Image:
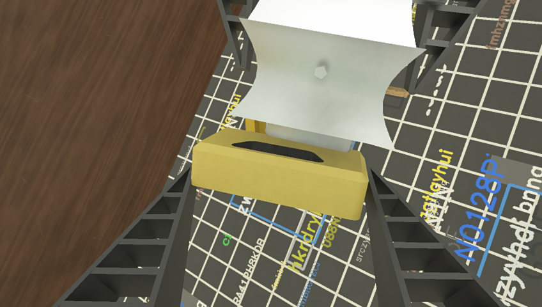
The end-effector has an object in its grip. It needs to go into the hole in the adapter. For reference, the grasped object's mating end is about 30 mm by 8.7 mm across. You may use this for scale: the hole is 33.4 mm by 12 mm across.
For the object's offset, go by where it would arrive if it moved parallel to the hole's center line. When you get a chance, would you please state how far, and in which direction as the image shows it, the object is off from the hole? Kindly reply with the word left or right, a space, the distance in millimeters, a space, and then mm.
right 9.7 mm

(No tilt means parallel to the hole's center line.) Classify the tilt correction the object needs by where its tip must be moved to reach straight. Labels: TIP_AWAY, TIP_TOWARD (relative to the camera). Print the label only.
TIP_TOWARD

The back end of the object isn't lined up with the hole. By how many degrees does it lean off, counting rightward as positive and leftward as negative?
+2°

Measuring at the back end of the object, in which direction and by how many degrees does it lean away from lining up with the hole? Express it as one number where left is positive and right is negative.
-2°

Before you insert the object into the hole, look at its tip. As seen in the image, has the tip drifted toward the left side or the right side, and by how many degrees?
The left side, 2 degrees
